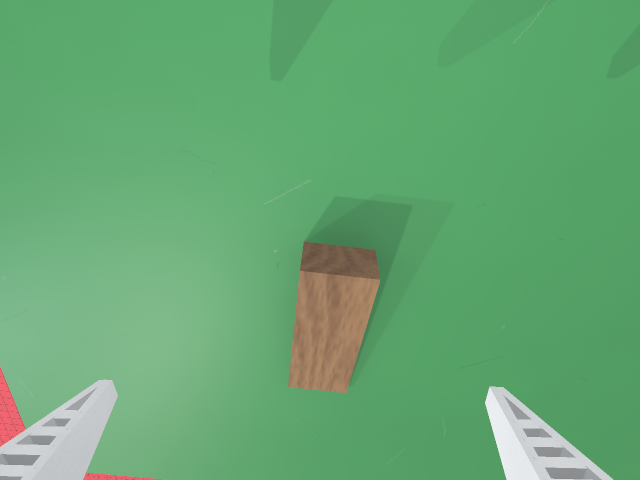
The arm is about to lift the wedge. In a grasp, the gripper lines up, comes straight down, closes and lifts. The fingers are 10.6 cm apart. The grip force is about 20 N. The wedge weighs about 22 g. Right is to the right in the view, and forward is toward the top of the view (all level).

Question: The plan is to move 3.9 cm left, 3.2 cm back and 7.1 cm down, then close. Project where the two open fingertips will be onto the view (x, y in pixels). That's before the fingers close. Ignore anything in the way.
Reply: (119, 310) and (341, 313)

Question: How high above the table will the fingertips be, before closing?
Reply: 0.4 cm

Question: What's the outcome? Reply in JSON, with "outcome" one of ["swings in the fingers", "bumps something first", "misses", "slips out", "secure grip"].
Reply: {"outcome": "bumps something first"}

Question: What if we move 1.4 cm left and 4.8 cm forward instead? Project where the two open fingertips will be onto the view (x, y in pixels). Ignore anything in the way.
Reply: (5, 245) and (467, 248)

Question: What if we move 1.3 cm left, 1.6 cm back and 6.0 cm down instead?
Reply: (158, 300) and (404, 303)

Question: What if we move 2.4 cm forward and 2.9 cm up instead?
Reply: (18, 423) and (560, 434)
